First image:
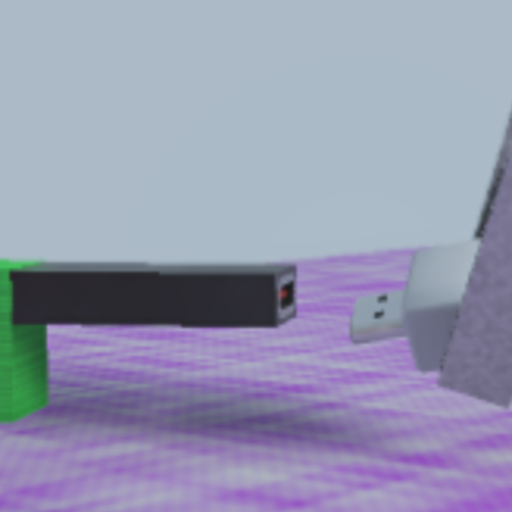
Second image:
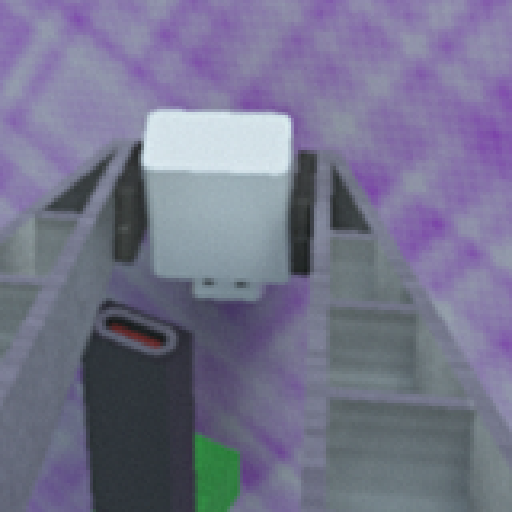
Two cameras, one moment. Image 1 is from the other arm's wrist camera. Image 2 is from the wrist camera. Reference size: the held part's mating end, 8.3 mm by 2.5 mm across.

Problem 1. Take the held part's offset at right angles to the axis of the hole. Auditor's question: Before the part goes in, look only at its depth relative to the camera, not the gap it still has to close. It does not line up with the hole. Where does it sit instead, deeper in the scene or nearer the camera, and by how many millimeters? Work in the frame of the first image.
Nearer the camera, 11.4 mm
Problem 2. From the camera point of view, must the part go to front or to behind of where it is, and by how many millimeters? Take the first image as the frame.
To behind, 11.4 mm
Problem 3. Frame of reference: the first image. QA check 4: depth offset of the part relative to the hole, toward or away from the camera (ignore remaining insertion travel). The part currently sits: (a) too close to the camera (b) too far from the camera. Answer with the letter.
a
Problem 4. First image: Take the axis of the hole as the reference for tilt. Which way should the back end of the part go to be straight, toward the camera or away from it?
Away from the camera, by 4.4°.
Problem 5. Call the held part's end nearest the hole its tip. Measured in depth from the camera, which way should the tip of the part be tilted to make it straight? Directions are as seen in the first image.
Toward the camera
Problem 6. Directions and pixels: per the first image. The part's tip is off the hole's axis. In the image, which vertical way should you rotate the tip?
Up
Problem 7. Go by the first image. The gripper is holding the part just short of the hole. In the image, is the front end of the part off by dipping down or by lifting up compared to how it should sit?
down
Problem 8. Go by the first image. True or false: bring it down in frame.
False
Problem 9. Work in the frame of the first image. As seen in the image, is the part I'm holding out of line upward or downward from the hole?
downward
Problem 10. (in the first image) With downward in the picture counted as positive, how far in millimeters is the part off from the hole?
+2.9 mm
